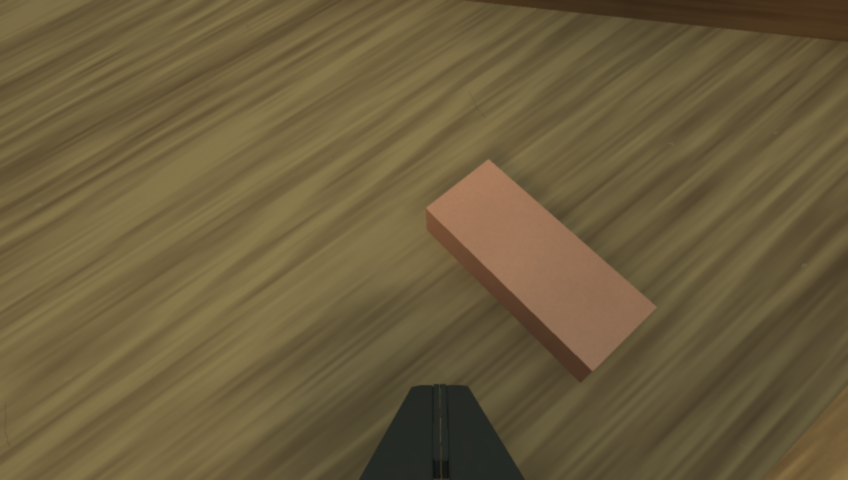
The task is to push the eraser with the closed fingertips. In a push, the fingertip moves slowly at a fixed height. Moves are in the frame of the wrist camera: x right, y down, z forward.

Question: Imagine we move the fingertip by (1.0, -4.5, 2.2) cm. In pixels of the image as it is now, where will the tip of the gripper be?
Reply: (472, 210)

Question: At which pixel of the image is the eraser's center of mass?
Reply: (532, 265)

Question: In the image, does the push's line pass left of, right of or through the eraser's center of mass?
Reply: Left of it

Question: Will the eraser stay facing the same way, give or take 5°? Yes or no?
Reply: No

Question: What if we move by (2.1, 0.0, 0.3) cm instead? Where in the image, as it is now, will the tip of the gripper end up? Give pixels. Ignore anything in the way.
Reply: (523, 388)
